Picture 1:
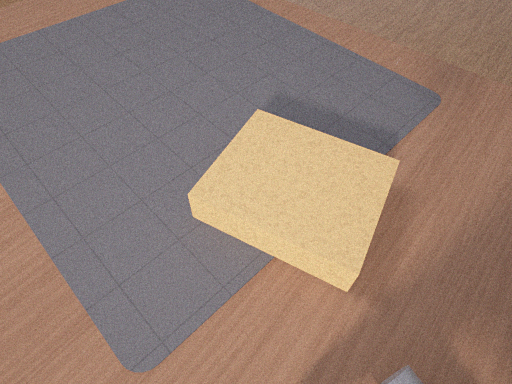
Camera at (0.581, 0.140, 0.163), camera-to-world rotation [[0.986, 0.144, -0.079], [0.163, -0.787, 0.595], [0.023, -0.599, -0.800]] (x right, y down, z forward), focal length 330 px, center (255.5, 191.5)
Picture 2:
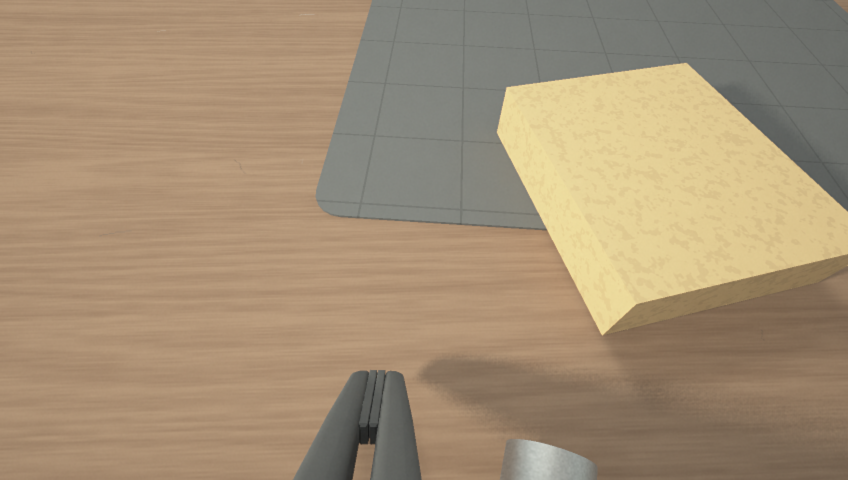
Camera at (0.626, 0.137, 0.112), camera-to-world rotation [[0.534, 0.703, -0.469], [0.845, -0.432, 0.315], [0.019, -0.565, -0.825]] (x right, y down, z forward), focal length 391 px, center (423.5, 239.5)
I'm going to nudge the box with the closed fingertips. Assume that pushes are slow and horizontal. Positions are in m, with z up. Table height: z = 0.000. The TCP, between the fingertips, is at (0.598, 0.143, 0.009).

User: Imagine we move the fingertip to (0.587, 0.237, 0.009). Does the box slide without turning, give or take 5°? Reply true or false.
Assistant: true
